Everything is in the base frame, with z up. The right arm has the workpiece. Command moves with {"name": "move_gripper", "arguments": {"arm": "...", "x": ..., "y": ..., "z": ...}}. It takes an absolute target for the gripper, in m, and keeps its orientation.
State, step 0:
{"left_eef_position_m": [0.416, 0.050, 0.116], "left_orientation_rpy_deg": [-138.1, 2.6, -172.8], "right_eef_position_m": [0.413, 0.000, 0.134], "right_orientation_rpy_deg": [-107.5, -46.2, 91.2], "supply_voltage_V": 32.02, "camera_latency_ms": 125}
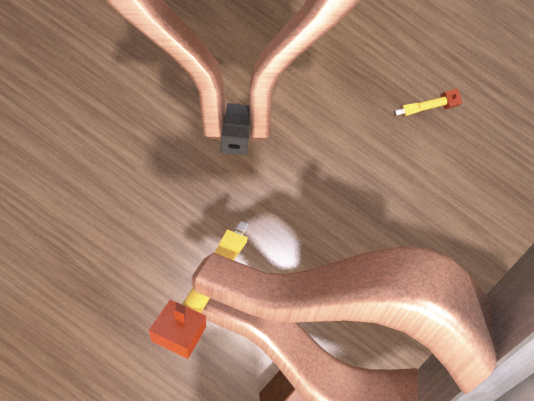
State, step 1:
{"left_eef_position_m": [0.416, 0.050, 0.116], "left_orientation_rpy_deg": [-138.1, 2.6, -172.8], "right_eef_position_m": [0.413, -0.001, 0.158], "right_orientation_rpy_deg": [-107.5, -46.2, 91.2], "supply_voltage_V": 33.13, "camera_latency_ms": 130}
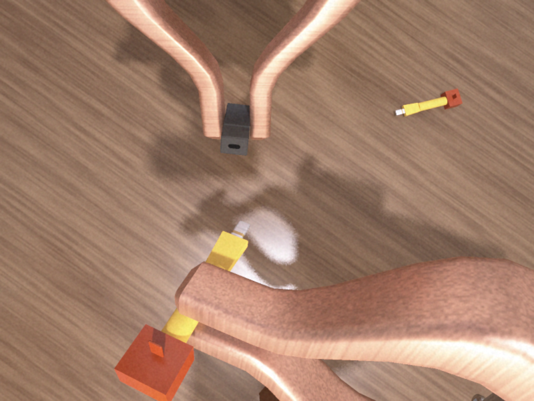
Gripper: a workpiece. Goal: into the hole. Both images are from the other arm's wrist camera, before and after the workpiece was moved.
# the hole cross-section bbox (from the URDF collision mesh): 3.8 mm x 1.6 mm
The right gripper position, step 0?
[0.413, 0.000, 0.134]
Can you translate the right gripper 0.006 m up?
{"name": "move_gripper", "arguments": {"arm": "right", "x": 0.413, "y": -0.001, "z": 0.164}}
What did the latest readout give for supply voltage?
33.13 V
